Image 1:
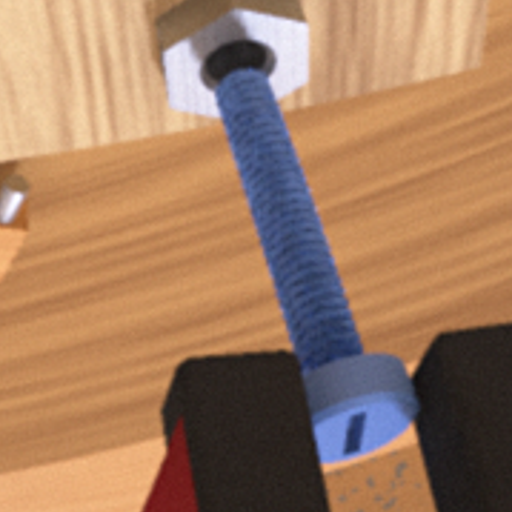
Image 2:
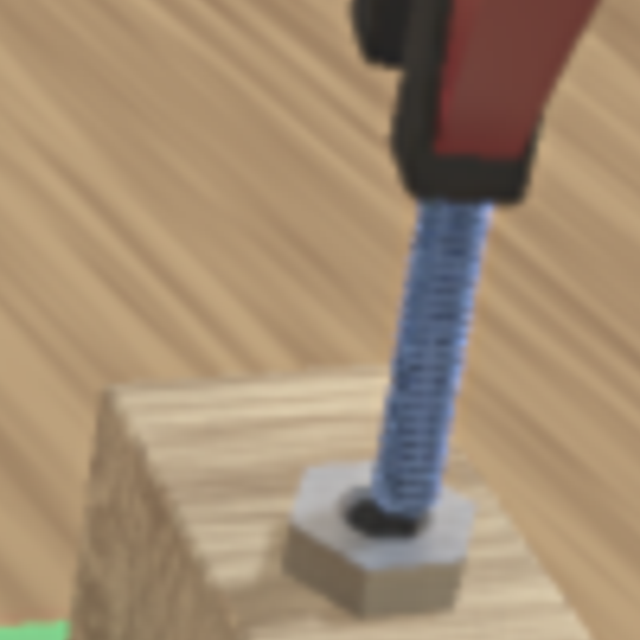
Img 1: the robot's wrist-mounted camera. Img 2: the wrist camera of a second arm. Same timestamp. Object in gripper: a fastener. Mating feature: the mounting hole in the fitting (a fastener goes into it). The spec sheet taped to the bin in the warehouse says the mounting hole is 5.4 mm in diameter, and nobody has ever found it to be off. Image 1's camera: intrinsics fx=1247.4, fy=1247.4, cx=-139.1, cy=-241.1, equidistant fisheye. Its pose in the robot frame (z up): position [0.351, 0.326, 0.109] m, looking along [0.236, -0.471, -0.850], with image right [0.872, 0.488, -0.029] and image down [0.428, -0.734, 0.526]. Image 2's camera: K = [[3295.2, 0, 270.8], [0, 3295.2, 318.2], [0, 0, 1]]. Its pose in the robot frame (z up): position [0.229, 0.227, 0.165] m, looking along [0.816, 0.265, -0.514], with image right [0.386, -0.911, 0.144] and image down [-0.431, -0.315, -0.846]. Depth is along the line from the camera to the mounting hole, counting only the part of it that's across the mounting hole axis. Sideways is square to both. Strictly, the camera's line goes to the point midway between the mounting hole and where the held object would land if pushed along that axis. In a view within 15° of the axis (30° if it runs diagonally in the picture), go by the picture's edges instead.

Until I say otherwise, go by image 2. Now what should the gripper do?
Swing the fastener's tail end 3° toward the camera, pivoting on its leading end. Move the fastener 1.1 mm left and 0.6 mm toward the camera. Then push it straight in.
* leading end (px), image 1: (241, 87)
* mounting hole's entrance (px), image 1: (238, 67)
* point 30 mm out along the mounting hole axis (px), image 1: (314, 373)
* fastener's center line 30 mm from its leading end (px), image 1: (341, 391)
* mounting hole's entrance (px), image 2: (383, 513)
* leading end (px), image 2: (403, 497)
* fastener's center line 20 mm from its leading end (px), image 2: (447, 242)
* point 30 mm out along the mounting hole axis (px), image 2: (458, 136)
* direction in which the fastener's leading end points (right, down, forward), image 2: [-0.13, 0.88, 0.47]
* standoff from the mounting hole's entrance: 1.2 mm
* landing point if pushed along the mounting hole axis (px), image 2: (400, 511)
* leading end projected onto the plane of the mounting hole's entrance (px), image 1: (238, 77)
